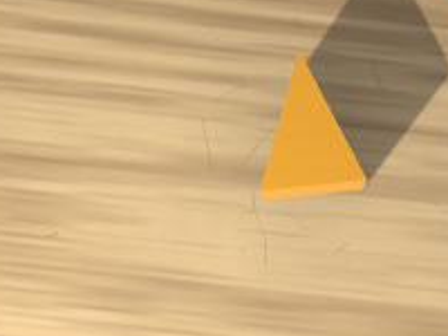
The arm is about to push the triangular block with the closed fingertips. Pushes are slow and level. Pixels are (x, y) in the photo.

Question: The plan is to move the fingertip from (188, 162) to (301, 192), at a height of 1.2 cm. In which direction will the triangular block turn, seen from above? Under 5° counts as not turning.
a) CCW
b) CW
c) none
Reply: a
